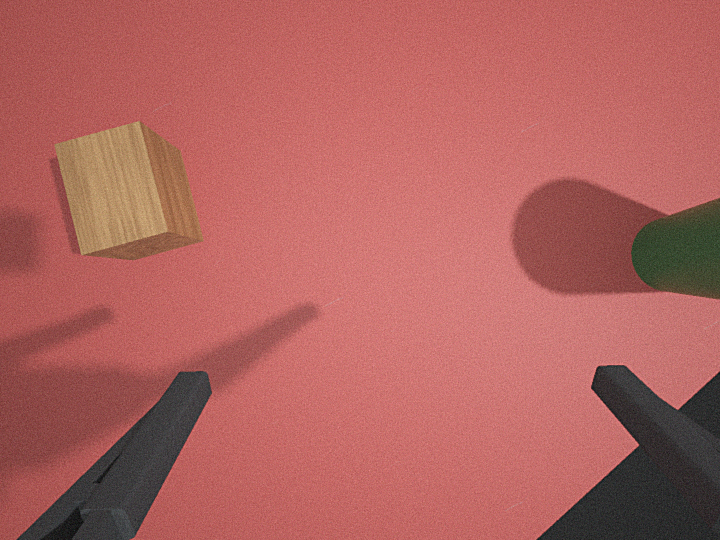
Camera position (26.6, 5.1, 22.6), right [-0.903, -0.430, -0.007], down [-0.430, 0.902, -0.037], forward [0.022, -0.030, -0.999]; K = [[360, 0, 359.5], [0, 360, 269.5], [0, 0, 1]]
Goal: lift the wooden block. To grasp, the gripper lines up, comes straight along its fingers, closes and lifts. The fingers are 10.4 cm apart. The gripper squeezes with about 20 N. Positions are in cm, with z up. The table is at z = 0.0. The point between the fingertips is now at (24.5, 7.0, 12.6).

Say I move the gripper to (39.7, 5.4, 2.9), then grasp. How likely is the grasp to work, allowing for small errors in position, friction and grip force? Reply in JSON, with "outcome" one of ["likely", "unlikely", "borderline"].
{"outcome": "likely"}

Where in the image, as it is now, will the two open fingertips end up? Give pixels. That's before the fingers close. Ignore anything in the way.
(53, 187) and (240, 184)

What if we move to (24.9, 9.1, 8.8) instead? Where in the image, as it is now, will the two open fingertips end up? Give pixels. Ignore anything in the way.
(221, 400) and (497, 397)

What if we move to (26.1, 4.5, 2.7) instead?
(280, 279) and (469, 276)

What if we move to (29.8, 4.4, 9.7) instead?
(147, 229) and (436, 224)

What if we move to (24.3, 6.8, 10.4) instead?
(247, 363) and (559, 358)

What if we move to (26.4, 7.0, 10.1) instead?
(192, 338) and (495, 333)

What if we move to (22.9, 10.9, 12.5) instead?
(202, 537) and (585, 533)

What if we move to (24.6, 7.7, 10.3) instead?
(230, 382) and (538, 377)
